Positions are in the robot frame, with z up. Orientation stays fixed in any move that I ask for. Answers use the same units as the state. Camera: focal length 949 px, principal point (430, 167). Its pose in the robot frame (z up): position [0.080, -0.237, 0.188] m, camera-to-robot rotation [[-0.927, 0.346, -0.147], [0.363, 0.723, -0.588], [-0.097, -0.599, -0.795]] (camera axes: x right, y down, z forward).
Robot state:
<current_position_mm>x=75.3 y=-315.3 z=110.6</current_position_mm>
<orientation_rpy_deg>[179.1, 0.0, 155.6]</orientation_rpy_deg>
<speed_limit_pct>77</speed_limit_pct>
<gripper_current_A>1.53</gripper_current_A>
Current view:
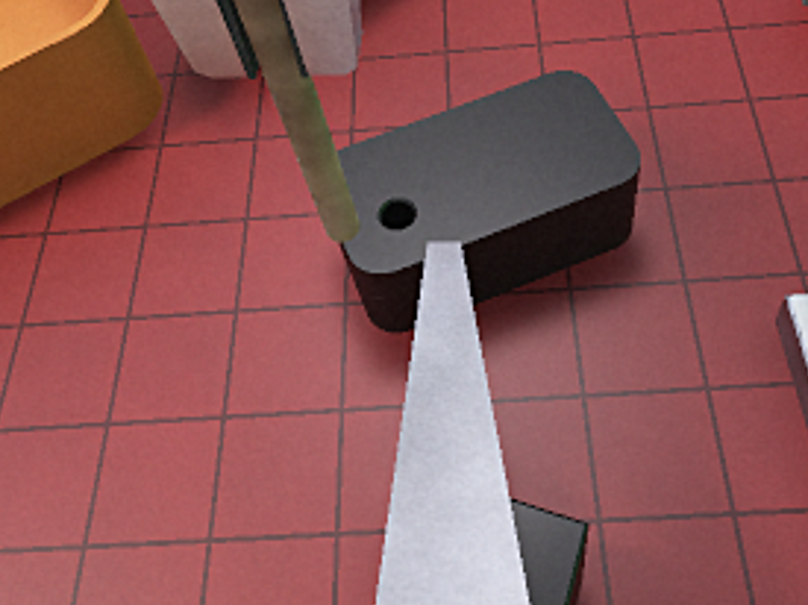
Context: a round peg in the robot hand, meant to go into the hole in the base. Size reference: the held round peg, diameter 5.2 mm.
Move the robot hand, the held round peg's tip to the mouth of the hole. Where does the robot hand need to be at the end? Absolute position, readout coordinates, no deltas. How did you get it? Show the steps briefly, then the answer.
Now at x=75.3 y=-315.3 z=110.6
Move by x=-12.7 y=-24.2 z=-36.7
x: 75.3 - 12.7 = 62.6
y: -315.3 - 24.2 = -339.5
z: 110.6 - 36.7 = 73.9
Final answer: x=62.6 y=-339.5 z=73.9
